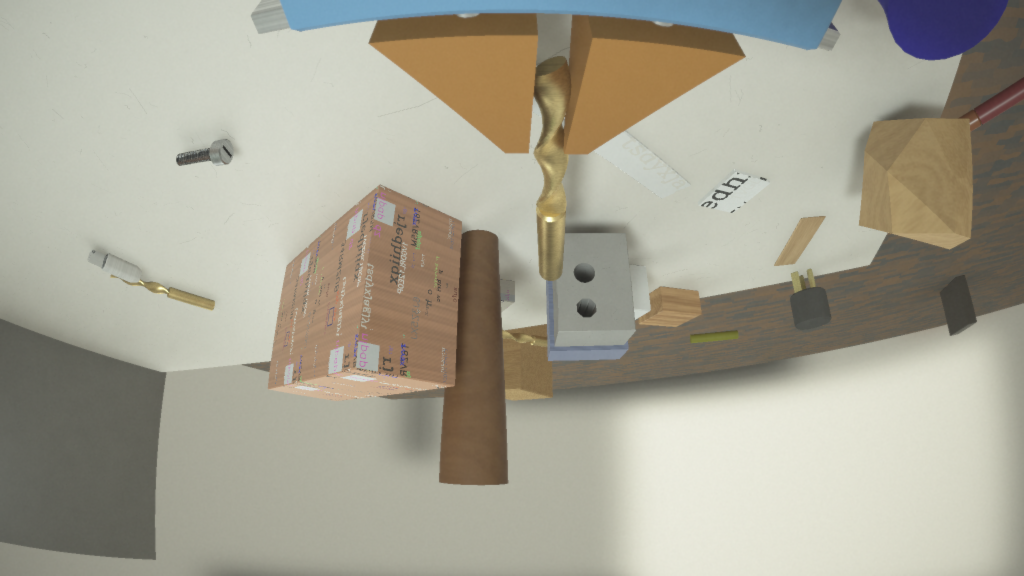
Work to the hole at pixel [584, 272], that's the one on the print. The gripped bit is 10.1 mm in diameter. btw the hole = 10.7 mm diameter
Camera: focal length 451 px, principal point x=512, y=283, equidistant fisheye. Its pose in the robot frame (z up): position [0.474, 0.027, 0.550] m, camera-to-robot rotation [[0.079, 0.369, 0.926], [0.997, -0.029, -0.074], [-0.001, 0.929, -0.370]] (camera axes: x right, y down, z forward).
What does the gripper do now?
Swing the gripped bit's tail end 3 degrees right and 2 degrees towards the camera, pivoting on its leading end. Move the gripped bit 15 mm right and 15 mm away from the camera. Then guide it straight in.
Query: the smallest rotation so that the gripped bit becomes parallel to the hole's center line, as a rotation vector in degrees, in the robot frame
[0, 3, -3]
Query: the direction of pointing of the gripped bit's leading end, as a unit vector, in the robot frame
[1.00, -0.01, 0.05]
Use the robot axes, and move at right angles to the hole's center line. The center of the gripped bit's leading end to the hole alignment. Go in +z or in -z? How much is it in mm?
11 mm -z
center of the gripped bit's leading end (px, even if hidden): x=550, y=271
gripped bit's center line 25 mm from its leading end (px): x=551, y=242
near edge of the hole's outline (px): x=582, y=282
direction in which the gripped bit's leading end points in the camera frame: [0.07, 0.42, 0.91]
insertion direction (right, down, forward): [0.03, 0.37, 0.93]
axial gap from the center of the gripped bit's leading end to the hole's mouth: 27 mm
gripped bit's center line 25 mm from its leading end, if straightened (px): x=554, y=245
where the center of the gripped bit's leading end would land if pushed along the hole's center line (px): x=547, y=293
